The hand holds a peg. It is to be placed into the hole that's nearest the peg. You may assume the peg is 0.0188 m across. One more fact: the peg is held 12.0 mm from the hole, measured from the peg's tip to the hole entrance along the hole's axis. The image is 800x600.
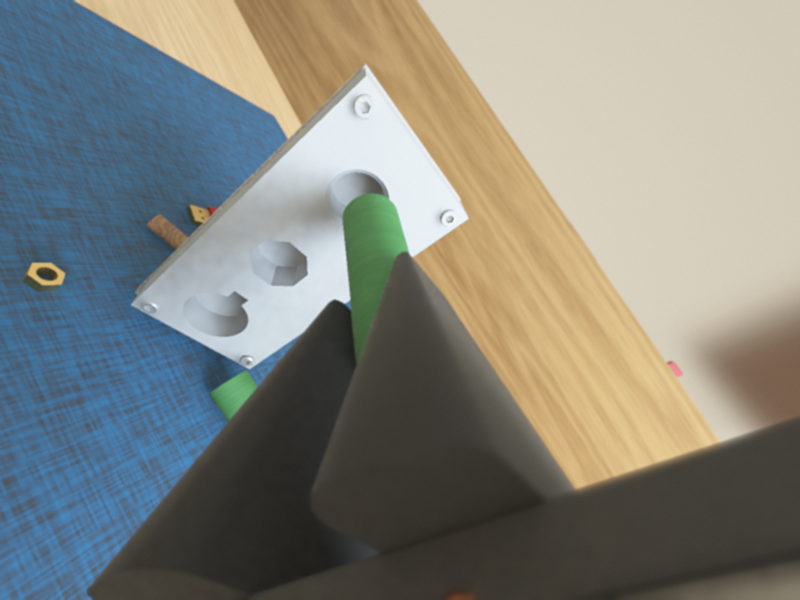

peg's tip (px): [370, 219]
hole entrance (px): [357, 201]
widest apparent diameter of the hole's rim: 55 px
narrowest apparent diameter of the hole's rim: 51 px
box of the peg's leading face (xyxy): [342, 193, 398, 241]
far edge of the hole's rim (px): [358, 226]
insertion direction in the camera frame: [-0.08, -0.66, 0.75]
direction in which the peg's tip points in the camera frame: [-0.15, -0.73, 0.67]
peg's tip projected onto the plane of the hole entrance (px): [369, 203]
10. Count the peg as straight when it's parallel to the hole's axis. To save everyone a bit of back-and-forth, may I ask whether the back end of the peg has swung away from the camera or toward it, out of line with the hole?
Away
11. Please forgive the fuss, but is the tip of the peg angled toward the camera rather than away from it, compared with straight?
Yes
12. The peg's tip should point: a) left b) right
b
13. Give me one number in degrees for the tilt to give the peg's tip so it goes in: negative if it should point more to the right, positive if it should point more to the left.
-4°
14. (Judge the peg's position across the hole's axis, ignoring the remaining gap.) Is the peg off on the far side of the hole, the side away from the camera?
Yes
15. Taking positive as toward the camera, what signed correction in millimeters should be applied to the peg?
+1 mm
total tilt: 8°
